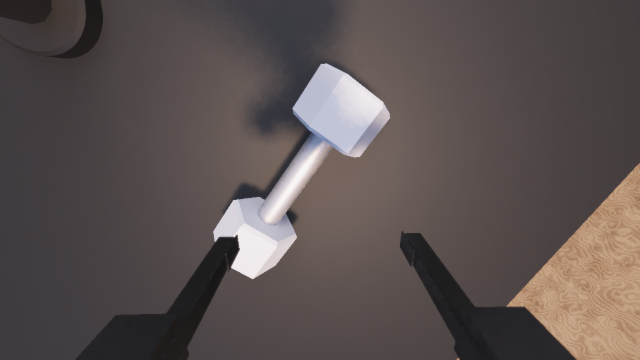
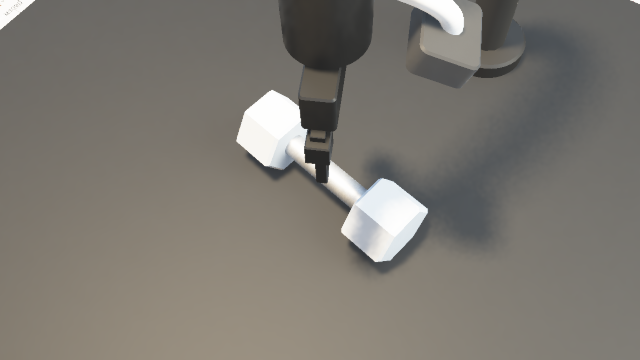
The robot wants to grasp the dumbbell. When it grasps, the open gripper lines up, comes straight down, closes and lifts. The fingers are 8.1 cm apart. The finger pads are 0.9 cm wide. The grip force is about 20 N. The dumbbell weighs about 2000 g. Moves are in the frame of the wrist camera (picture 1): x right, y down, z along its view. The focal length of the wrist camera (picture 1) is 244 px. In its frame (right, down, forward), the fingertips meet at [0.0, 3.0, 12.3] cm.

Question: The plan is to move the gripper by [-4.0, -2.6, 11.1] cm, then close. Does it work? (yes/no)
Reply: no

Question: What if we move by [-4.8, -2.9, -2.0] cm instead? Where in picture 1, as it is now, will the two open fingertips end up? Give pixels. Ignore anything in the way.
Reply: [108, 184] and [302, 181]

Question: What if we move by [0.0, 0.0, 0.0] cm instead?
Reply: [239, 242] and [400, 238]
